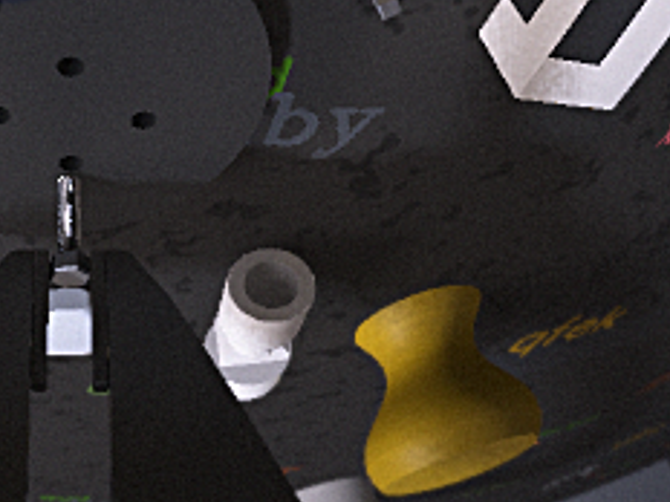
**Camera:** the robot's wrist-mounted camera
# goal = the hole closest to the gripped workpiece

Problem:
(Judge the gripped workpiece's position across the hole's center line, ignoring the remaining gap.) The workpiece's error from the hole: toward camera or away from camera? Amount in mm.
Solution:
Away from camera, 4 mm.
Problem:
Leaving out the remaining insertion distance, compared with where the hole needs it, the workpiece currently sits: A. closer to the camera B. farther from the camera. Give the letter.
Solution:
B
